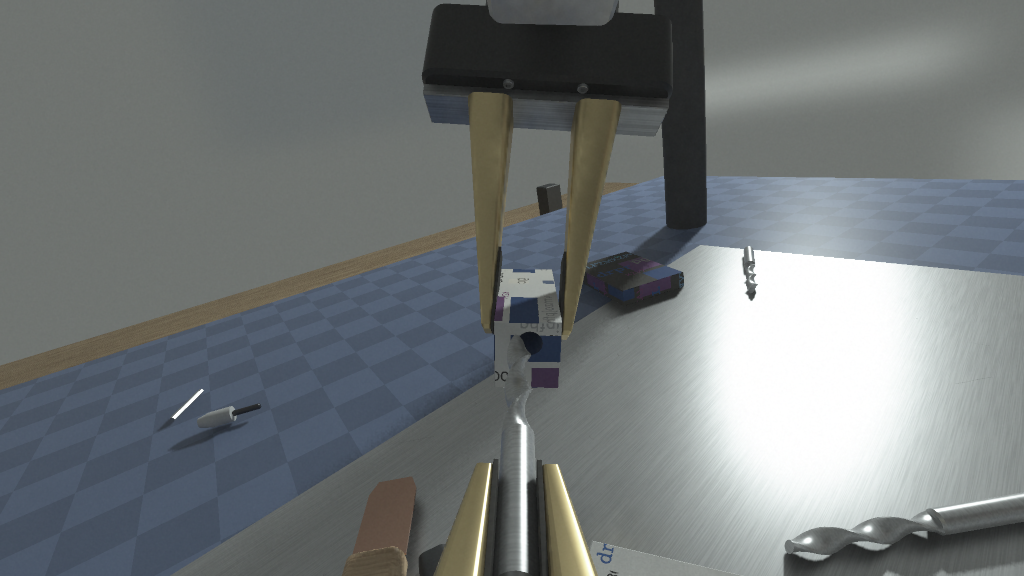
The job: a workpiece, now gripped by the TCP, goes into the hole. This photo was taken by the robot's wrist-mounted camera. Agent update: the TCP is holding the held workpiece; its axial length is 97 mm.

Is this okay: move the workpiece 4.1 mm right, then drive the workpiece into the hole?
Yes. It's already straight, so go ahead.
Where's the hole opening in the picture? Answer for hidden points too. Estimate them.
(529, 343)
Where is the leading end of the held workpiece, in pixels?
(519, 344)
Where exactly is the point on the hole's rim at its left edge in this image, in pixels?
(516, 343)
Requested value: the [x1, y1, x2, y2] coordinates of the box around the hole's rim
[516, 331, 542, 354]
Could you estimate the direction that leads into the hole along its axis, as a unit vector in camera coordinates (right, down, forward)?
[0.03, -0.34, 0.94]
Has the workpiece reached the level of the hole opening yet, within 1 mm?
yes
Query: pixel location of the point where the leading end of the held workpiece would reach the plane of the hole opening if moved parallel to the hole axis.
(519, 343)
